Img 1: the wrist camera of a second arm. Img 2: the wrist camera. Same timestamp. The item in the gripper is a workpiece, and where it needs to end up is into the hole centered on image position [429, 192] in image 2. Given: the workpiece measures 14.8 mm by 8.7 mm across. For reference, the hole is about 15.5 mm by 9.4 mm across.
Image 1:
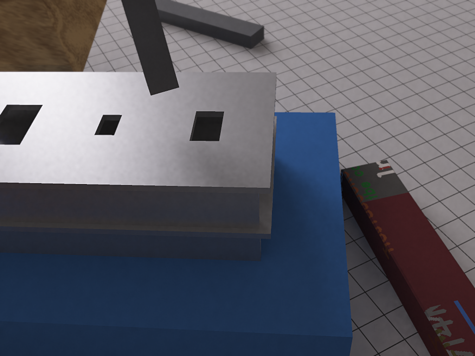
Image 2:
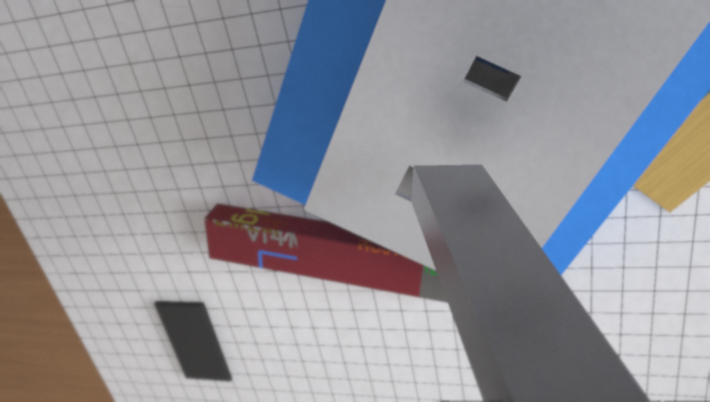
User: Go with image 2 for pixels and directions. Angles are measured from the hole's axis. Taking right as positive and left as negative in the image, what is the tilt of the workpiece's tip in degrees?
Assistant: -17°
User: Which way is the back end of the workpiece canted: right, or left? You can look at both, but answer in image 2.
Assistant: It's canted right.
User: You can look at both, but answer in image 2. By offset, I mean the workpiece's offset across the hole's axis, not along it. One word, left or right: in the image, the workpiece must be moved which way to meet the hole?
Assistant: left
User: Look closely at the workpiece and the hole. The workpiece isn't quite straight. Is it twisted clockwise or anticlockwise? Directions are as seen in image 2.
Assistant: anticlockwise
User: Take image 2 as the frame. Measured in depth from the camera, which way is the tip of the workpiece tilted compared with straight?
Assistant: Away from the camera
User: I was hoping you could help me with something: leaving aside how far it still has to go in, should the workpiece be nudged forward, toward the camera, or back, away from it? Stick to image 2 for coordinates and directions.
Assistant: back
